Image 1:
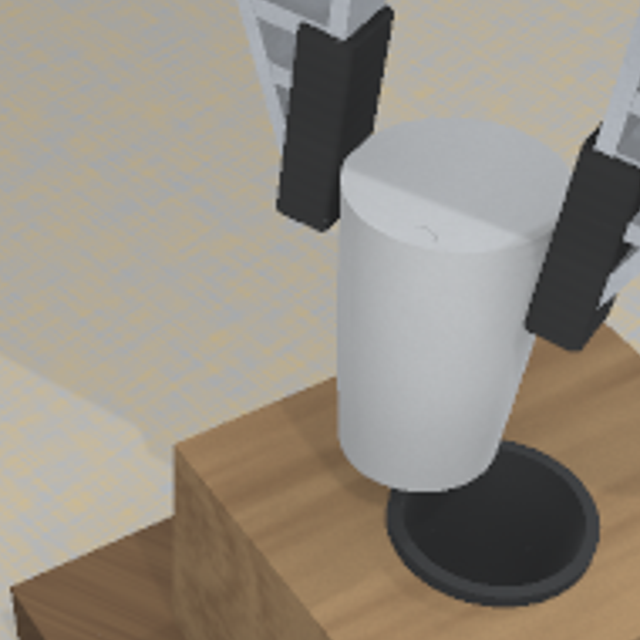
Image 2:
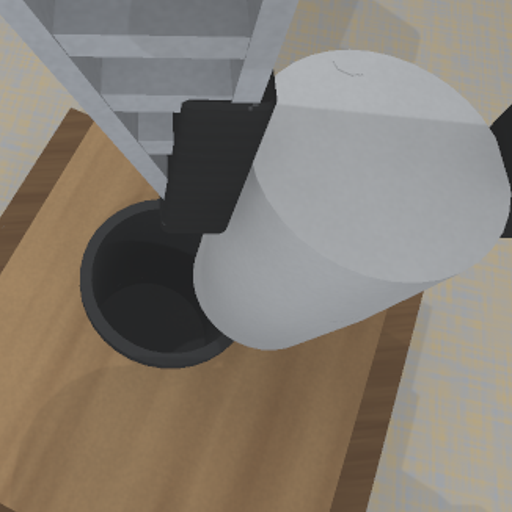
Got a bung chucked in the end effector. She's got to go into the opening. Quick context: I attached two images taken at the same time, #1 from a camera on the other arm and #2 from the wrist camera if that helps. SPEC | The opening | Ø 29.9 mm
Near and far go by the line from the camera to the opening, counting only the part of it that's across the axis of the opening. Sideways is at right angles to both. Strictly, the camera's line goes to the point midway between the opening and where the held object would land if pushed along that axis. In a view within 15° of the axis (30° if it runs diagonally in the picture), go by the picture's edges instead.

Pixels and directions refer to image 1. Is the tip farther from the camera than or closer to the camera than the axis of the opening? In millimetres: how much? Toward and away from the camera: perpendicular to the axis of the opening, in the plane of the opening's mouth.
7 mm farther
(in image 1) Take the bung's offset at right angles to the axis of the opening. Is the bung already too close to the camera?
No
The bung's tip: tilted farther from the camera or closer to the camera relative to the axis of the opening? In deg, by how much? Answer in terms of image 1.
2° closer
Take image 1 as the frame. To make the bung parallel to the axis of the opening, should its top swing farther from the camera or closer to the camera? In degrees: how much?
2° closer
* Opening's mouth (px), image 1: [493, 514]
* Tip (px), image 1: [417, 435]
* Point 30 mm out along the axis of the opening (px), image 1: [535, 372]
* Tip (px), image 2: [261, 280]
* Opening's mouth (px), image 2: [168, 277]
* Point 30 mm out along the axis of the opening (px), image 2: [191, 207]
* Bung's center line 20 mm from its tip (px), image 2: [301, 239]
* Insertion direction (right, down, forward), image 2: [-0.05, 0.44, 0.90]
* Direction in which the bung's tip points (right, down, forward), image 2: [-0.10, 0.42, 0.90]
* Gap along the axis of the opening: 6 mm
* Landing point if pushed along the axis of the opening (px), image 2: [253, 291]
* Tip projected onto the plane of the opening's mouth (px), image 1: [412, 462]
